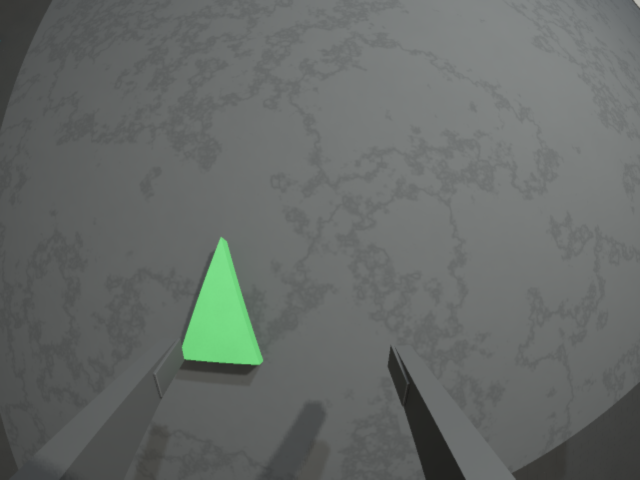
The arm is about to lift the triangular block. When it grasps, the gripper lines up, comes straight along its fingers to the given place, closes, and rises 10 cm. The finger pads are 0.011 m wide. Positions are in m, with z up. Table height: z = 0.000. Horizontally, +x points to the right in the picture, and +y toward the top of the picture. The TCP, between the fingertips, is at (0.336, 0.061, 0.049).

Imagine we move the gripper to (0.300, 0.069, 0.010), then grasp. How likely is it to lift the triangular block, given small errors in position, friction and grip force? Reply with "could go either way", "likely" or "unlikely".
likely

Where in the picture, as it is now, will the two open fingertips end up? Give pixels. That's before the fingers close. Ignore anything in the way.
(151, 321) and (301, 330)

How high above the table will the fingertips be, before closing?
0.010 m

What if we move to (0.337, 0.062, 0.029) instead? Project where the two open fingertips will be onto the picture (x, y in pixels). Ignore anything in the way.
(200, 342) and (380, 347)

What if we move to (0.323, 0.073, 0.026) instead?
(176, 318) and (350, 325)

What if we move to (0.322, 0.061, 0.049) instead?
(154, 346) and (356, 357)

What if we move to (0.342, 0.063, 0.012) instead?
(220, 337) and (383, 340)

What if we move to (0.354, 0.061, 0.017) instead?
(239, 344) and (407, 345)

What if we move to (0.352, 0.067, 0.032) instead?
(228, 335) and (413, 336)
